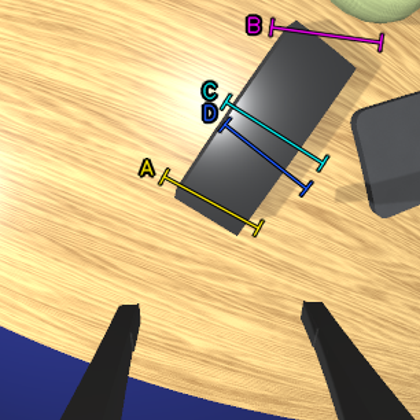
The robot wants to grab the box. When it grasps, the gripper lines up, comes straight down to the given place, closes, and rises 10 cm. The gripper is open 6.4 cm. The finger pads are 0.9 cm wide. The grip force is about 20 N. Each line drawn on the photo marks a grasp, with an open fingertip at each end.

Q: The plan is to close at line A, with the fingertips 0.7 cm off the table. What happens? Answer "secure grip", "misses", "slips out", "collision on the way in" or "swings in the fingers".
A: secure grip
